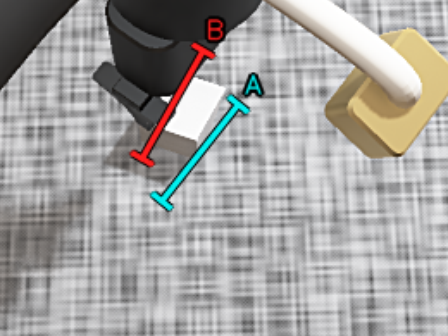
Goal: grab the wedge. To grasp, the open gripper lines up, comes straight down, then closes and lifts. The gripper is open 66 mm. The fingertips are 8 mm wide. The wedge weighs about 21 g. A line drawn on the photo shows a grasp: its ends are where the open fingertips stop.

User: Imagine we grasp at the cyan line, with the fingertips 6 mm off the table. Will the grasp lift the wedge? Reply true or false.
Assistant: false
